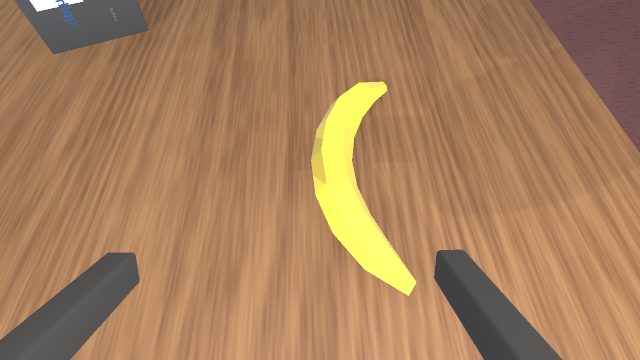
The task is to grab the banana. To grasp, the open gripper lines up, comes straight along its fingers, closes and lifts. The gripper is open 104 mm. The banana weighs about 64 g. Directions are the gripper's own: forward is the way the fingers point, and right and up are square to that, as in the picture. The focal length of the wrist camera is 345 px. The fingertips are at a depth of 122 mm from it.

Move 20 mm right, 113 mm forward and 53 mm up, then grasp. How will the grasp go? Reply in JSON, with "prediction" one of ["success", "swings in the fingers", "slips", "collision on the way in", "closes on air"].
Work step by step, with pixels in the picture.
Open fingertips: (247, 99) and (413, 98)
Their height above the table: 44 mm
Way in: clear.
Between the pads: nothing. They close 20 mm to the side of it.
Answer: {"prediction": "closes on air"}
